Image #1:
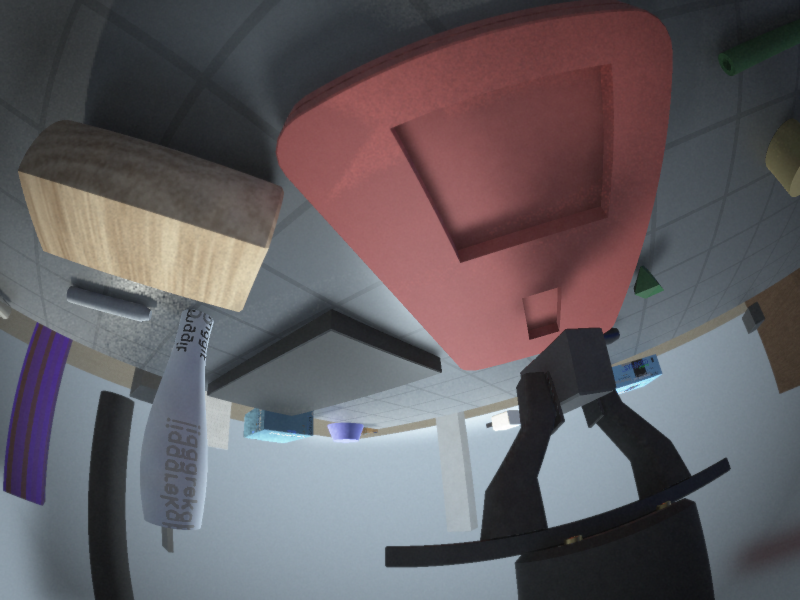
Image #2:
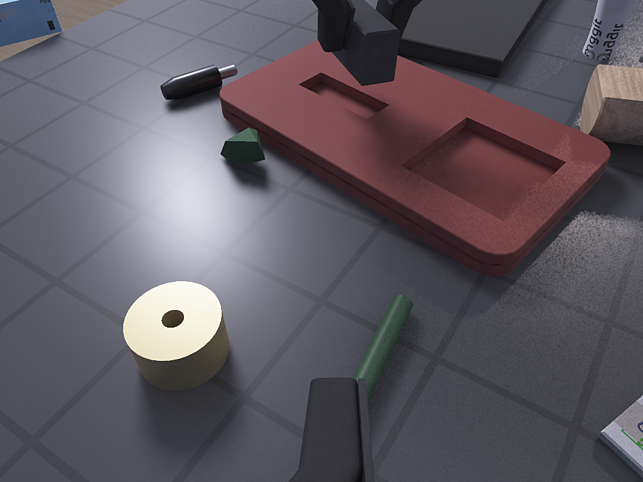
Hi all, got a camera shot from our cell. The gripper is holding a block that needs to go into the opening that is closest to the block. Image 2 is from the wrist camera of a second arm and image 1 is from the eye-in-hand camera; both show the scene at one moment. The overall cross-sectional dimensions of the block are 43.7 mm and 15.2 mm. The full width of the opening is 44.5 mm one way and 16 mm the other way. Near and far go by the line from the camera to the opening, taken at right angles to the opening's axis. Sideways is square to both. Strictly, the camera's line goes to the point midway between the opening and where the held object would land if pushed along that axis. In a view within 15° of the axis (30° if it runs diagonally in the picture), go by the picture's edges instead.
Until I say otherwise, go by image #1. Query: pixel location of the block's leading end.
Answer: [556, 351]
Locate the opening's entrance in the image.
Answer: [543, 317]
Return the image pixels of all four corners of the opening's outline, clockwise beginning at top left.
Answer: [522, 298], [561, 286], [559, 331], [529, 340]
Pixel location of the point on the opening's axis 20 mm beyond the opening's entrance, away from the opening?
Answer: [556, 359]
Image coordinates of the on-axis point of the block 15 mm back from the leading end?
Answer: [563, 389]
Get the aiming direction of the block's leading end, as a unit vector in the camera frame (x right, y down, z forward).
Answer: [-0.01, -0.86, 0.51]
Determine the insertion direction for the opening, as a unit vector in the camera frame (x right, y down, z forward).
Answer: [-0.07, -0.84, 0.53]
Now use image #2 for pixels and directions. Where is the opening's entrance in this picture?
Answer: [342, 94]
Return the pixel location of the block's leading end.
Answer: [356, 62]
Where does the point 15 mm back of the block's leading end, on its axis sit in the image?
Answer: [359, 29]
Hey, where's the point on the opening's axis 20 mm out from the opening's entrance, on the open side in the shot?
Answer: [343, 55]
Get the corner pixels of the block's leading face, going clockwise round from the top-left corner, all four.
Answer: [325, 45], [352, 41], [391, 81], [361, 86]
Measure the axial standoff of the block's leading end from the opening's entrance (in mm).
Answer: 19.4
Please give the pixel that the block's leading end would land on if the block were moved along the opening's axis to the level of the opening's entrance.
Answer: [355, 100]
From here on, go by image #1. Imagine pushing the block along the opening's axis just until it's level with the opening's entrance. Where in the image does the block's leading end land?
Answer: [543, 308]
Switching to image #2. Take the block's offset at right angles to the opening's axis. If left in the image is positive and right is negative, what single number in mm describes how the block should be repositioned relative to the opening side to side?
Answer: +6.2 mm
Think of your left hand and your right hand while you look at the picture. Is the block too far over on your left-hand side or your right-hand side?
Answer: It's too far over on the right-hand side.
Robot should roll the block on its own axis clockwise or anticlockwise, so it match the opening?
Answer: anticlockwise
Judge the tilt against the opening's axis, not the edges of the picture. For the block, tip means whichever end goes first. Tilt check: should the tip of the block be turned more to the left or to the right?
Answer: right
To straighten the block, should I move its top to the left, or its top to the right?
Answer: Top to the left
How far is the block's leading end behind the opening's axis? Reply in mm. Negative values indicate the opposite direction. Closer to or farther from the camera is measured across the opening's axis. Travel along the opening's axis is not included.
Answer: -5.4
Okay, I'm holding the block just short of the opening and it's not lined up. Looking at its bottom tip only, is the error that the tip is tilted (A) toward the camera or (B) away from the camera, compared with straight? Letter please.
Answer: A
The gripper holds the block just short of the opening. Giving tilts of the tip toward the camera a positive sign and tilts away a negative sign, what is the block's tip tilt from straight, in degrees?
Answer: +3°
